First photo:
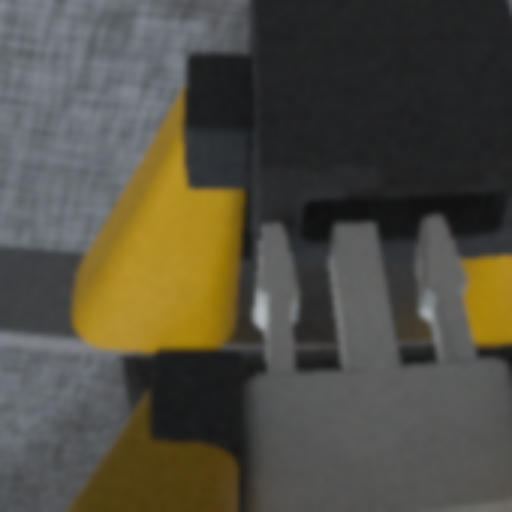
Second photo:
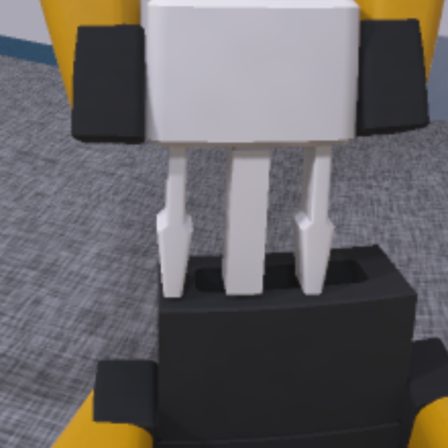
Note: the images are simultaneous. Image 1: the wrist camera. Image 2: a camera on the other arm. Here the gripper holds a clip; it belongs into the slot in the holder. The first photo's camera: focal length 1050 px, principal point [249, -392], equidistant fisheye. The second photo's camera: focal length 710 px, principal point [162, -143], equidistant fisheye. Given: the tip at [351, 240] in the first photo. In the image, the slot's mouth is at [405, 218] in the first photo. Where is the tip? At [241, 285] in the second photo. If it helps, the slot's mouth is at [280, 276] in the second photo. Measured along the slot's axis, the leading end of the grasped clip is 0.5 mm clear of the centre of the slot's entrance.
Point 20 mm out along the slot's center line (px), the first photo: [426, 351]
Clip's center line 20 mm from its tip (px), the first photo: [371, 372]
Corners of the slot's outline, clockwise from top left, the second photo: [193, 268], [355, 258], [370, 281], [196, 292]
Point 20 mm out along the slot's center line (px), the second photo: [284, 151]
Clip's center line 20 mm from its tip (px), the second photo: [247, 155]
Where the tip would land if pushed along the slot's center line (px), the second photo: [240, 288]
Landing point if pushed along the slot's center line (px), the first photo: [351, 237]

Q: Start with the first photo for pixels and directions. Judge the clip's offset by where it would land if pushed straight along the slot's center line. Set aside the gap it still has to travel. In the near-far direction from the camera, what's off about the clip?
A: It's too far from the camera.

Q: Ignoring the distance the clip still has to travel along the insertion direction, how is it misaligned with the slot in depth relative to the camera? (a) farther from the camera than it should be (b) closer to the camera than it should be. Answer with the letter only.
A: a

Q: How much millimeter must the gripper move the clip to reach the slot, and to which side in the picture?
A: 6.8 mm to the right

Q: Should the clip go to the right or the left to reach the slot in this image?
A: The right

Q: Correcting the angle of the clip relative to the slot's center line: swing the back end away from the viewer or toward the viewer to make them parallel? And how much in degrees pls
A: 1 deg away

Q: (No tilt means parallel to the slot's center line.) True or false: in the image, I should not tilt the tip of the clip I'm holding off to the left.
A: True
